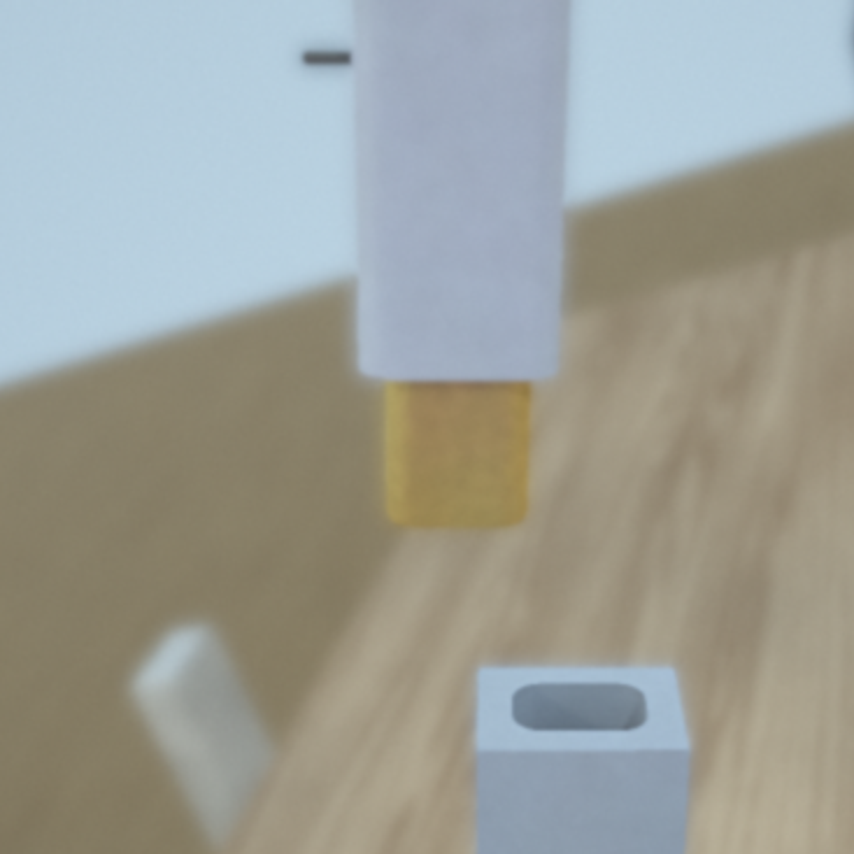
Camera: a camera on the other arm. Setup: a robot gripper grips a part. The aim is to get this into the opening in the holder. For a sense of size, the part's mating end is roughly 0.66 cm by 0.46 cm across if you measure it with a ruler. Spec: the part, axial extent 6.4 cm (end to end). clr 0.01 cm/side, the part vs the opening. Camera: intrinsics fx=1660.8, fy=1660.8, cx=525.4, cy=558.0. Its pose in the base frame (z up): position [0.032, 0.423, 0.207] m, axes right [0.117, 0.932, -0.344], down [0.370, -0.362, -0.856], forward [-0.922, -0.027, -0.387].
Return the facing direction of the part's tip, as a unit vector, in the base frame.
[-0.06, -0.36, -0.93]

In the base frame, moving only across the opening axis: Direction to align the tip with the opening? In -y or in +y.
+y

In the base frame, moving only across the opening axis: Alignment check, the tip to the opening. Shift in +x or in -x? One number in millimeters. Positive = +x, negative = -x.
-2.3

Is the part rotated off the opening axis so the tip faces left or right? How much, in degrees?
Left, 1 deg

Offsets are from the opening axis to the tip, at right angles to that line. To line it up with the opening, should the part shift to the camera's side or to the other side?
the other side

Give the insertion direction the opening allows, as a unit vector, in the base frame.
[-0.05, -0.34, -0.94]

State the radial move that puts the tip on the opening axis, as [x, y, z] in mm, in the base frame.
[-2.3, 5.9, -2.0]

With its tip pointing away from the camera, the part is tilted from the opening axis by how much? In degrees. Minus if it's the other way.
1

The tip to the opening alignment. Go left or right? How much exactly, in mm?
Right, 6.0 mm

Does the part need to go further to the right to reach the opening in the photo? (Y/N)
Y

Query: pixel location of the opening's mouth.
(579, 706)

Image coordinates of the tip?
(456, 509)

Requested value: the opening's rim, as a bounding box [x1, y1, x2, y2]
[512, 683, 647, 731]

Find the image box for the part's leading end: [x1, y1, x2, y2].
[385, 490, 528, 530]

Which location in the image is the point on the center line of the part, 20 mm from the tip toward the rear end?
(461, 62)

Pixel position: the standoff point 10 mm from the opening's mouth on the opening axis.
(583, 525)

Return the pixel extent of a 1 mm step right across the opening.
19.7

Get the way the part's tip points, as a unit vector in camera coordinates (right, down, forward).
[-0.03, 0.90, 0.43]

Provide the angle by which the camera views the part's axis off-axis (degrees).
66 deg

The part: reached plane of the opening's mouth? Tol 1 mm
No

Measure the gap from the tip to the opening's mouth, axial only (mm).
12.1 mm

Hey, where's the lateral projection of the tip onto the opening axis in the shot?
(583, 485)

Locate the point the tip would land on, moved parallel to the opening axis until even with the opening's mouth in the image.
(460, 736)

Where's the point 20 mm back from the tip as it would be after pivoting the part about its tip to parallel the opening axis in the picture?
(449, 61)
